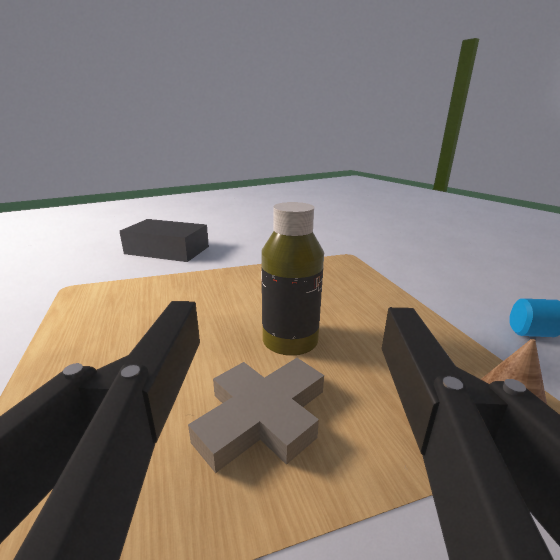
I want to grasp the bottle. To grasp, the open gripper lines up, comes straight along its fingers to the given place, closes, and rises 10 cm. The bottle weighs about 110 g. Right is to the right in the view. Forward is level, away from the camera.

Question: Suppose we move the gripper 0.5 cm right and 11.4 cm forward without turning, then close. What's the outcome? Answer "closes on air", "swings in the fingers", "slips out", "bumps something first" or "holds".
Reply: slips out

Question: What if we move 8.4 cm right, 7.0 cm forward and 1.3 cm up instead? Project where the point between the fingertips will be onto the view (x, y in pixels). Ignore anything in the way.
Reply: [441, 238]

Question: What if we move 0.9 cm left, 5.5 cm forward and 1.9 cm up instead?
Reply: [270, 234]

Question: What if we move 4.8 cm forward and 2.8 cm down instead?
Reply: [286, 320]

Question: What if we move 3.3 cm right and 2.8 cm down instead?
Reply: [367, 383]
